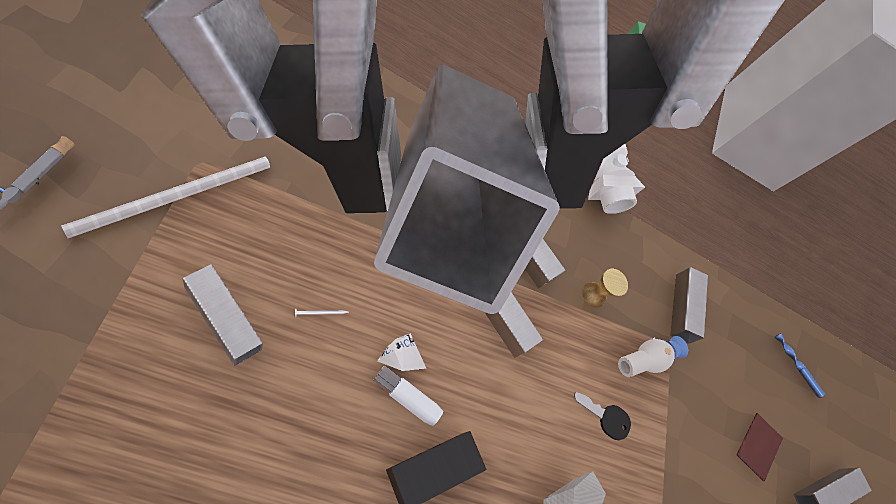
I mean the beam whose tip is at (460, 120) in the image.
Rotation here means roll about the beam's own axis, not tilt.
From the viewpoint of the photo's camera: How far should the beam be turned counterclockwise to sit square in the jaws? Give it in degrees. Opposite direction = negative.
26.1

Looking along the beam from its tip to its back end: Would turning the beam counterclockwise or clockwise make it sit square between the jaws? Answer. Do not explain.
Clockwise

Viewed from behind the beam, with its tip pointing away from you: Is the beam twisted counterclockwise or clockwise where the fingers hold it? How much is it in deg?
Clockwise, 26.1°
